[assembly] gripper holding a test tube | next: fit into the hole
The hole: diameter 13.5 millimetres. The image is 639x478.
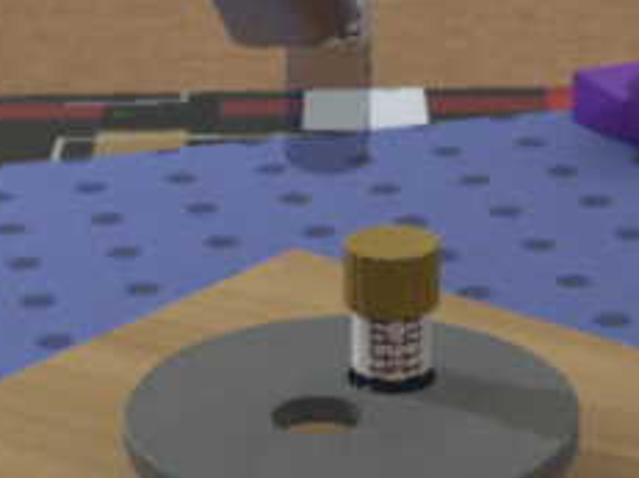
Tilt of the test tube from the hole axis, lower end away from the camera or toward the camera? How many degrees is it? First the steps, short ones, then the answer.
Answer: If it were straight, the test tube would be seen about 71° from end-on
It's seen about 68° from end-on
Its back end leans 71 - 68 = 3° toward the camera, so its lower end points away from the camera
=> 3° away
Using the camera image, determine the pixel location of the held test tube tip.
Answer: (326, 161)
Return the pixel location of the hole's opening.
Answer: (316, 415)
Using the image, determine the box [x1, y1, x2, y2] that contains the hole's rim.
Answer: [270, 395, 363, 435]
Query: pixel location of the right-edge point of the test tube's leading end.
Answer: (363, 161)
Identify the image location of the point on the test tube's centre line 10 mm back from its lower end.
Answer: (328, 93)
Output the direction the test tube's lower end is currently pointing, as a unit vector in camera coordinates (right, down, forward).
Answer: [-0.02, 0.91, 0.41]
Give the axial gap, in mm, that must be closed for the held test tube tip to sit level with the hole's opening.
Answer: 39.5 mm
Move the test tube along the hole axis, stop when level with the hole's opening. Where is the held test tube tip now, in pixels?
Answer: (330, 418)
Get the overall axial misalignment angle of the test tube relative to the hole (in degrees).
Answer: 4
